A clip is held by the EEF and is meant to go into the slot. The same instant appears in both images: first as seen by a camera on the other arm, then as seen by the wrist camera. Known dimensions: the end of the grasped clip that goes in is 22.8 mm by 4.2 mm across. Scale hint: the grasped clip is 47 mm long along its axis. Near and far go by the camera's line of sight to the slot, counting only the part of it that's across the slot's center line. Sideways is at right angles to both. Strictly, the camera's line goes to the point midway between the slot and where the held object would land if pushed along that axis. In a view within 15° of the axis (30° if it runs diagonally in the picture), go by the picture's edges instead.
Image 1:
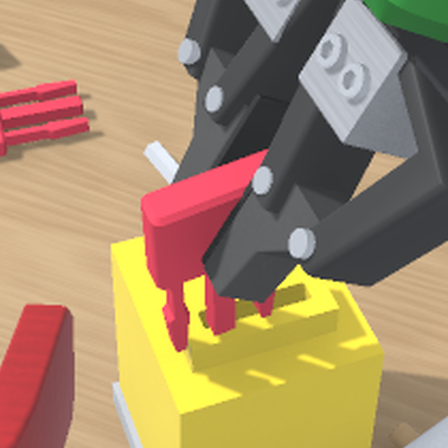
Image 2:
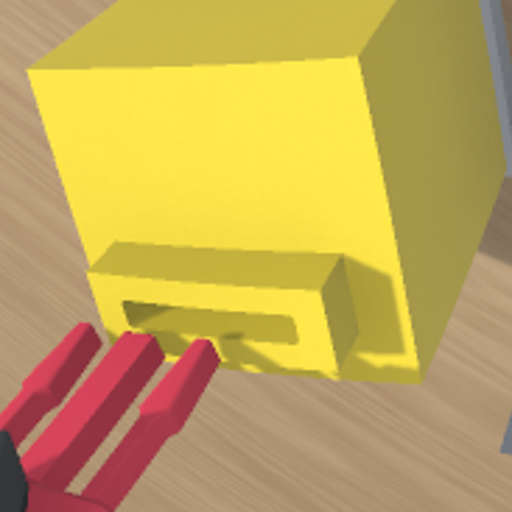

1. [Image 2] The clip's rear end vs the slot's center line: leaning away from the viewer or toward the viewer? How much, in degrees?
Away, 9°
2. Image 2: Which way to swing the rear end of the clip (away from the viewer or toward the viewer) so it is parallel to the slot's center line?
Toward
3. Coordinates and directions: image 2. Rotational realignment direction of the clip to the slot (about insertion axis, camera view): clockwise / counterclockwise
clockwise
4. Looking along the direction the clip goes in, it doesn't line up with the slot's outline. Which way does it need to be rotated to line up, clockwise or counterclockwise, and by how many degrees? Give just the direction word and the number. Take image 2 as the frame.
clockwise 4
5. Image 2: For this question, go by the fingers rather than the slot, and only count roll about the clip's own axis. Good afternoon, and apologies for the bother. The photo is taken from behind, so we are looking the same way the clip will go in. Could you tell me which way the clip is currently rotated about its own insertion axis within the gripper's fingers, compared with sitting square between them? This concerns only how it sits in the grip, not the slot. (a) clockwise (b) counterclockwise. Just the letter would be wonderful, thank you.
b
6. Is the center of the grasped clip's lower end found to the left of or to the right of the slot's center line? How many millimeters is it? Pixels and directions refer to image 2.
Left, 4 mm
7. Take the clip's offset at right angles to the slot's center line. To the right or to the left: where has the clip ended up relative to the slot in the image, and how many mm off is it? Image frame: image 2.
To the left, 4 mm
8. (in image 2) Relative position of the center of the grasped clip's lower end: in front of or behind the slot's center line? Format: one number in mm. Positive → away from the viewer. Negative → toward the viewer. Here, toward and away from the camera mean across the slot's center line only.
8
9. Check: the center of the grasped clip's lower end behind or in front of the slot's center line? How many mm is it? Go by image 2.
Behind, 8 mm
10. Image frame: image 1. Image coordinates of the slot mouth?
[255, 305]
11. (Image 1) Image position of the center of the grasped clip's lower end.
[220, 325]
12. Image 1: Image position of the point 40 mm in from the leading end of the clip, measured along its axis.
[218, 206]
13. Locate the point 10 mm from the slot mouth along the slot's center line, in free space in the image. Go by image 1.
[256, 271]
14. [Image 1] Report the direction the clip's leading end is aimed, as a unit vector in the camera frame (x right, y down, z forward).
[0.02, 0.65, 0.76]
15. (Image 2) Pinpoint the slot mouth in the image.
[207, 323]
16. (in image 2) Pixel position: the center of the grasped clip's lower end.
[147, 341]
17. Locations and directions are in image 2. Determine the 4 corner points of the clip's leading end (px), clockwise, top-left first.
[78, 321], [210, 339], [222, 362], [90, 343]
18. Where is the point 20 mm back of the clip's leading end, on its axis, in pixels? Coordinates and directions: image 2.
[56, 457]
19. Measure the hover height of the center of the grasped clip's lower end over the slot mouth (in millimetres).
1 mm
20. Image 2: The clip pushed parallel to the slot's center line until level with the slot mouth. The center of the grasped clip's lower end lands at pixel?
[151, 336]
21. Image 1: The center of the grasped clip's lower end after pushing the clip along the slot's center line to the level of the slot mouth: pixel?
[220, 329]
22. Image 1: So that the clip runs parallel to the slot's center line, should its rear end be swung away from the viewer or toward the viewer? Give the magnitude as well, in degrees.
Away, 9°
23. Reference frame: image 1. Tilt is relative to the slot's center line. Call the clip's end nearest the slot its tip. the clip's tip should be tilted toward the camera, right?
yes
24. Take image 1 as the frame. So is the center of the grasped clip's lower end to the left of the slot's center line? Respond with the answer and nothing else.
Yes
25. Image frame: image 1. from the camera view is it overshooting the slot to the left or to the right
to the left
